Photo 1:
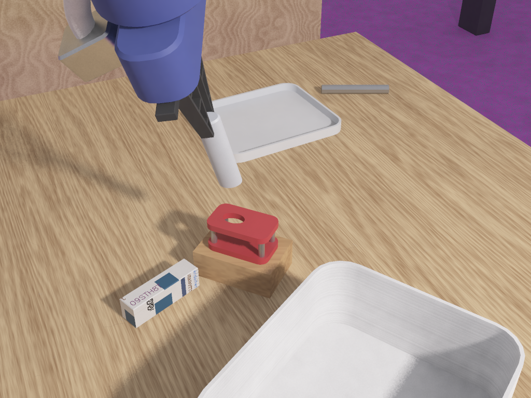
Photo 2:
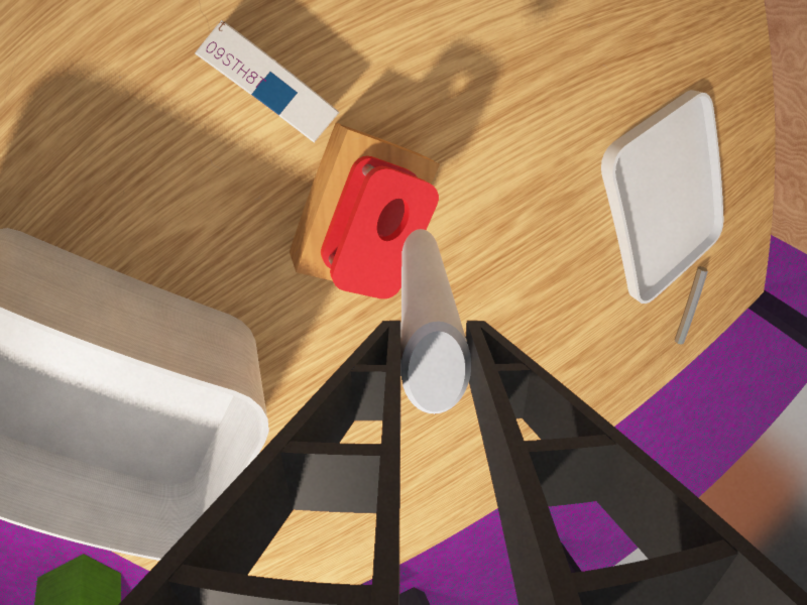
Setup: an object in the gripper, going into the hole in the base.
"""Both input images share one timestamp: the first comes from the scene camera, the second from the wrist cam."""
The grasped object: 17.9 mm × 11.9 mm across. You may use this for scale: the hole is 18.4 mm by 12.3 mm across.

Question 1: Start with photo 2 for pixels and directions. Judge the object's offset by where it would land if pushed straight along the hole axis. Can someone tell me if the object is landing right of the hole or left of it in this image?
It's landing left of it.
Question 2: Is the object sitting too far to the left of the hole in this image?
Yes
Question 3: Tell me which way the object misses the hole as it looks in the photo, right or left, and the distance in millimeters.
Left, 3.3 millimeters
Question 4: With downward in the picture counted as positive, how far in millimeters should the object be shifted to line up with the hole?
+1.0 mm
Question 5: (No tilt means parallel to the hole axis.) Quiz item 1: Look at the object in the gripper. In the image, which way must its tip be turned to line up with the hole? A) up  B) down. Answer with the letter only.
A
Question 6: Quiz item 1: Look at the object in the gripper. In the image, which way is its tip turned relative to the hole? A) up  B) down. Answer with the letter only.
B
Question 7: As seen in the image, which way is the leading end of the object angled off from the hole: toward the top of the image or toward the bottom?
bottom
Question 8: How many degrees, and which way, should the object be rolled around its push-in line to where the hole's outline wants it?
22° clockwise.
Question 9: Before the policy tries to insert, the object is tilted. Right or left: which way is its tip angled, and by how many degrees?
Right, 20 degrees
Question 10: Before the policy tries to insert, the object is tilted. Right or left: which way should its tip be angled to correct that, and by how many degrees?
Left, 20 degrees
